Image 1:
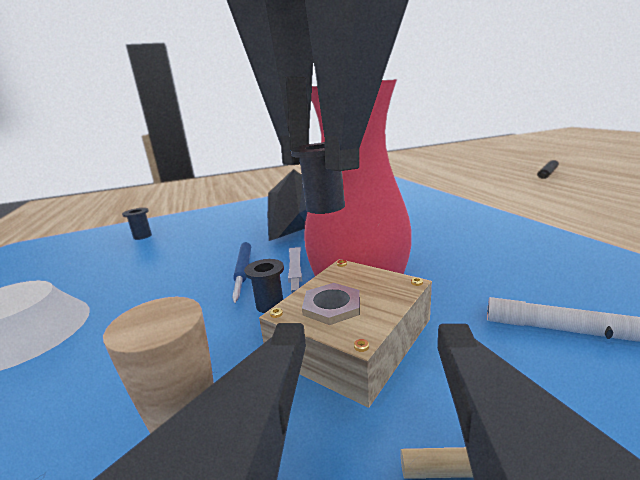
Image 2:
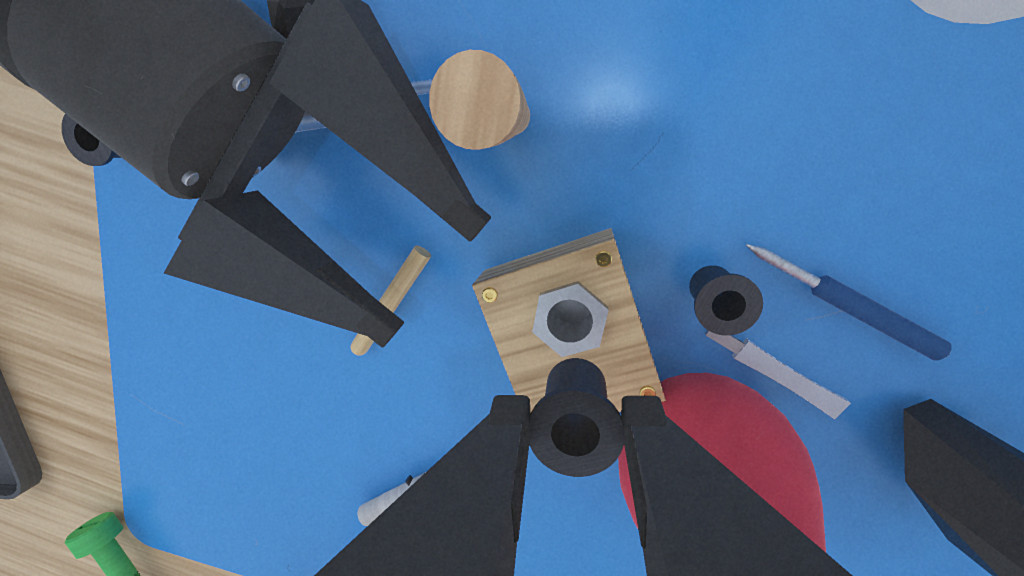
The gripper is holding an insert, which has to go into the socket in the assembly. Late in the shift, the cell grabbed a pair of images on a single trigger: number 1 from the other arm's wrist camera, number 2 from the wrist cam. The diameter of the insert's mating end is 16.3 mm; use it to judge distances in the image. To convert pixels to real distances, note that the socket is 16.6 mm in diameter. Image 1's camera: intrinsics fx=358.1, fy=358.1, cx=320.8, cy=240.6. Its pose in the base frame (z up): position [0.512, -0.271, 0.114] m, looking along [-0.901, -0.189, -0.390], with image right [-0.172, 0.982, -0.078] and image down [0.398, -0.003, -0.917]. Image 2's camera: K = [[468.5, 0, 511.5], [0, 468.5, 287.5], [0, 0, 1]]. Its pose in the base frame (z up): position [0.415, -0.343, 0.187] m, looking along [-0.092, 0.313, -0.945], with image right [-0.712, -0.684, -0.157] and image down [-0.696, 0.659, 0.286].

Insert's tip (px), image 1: (325, 207)
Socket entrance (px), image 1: (331, 298)
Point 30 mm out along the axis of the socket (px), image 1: (326, 237)
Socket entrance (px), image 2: (569, 321)
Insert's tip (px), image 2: (576, 385)
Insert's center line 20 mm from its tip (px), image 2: (575, 423)
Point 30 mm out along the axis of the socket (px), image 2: (565, 356)
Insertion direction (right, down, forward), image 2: [0.16, -0.29, 0.95]
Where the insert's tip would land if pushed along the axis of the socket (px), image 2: (579, 329)
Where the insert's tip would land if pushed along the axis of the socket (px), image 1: (332, 293)
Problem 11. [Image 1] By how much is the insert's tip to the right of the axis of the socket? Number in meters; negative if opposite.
0.001
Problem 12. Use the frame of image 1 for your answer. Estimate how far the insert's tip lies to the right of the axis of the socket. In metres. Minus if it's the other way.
0.001
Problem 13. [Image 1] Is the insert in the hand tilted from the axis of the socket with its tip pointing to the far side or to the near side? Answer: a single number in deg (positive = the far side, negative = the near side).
0.1
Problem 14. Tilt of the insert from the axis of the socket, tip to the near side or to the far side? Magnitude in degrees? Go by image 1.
Far side, 0.1°
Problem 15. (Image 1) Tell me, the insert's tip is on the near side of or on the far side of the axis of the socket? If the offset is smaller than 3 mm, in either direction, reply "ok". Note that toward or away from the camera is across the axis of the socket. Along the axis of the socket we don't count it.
Far side
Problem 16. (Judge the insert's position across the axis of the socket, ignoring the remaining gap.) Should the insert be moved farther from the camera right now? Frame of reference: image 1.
No
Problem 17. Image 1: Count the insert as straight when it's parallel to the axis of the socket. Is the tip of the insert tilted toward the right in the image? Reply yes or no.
yes
